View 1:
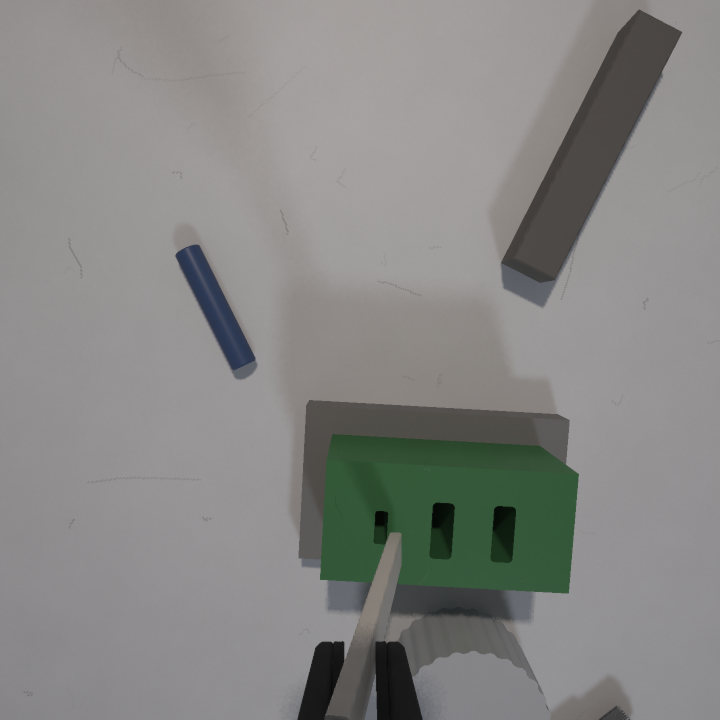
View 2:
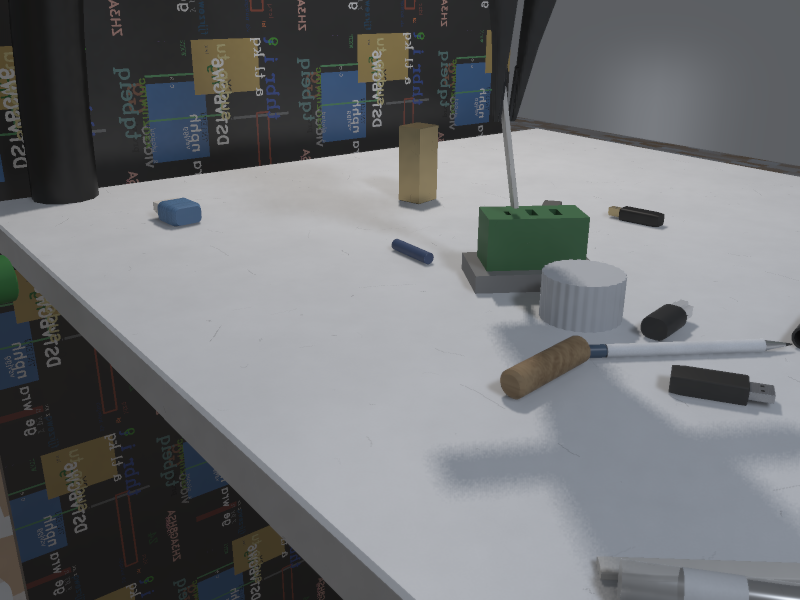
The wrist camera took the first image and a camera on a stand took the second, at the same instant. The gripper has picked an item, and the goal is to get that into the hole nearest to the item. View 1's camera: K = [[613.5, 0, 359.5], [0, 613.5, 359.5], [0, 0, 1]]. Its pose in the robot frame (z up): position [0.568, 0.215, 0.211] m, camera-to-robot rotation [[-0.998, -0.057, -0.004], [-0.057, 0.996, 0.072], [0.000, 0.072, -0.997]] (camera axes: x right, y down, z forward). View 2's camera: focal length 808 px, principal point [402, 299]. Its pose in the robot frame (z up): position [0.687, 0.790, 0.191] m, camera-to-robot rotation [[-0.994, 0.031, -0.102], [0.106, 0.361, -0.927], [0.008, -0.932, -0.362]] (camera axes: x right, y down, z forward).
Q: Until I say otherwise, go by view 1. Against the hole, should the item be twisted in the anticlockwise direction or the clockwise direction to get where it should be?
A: clockwise
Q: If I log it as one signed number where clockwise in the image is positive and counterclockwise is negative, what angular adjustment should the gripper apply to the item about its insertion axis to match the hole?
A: 3°
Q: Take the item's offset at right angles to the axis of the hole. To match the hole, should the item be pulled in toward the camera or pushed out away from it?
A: Pulled in
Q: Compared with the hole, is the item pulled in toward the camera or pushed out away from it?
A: Pushed out
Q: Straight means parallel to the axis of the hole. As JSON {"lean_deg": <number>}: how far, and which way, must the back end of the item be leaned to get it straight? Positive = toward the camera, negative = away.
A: {"lean_deg": -5}
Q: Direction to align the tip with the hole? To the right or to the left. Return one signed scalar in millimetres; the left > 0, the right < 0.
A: 3.1
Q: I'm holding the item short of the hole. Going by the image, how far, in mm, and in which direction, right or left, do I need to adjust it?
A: 3.1 mm, left
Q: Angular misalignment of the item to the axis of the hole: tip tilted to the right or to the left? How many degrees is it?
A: 8° right
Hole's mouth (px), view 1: [380, 527]
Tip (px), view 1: [395, 549]
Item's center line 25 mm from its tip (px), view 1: [385, 583]
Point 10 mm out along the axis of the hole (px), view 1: [382, 541]
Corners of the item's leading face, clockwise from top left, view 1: [389, 531], [401, 532], [401, 566], [389, 565]
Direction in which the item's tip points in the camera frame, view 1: [0.15, 0.00, 0.99]
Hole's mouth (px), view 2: [507, 213]
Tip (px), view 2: [514, 207]
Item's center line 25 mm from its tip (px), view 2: [510, 170]
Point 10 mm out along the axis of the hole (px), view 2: [508, 198]
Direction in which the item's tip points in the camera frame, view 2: [0.15, 0.94, 0.31]
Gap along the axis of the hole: 4.9 mm
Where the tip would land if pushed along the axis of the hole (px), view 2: [514, 214]
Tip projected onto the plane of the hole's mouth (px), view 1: [394, 542]
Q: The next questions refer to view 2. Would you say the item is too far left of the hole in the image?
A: No
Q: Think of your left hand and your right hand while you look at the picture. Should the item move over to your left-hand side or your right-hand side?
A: It should move over to the left-hand side.
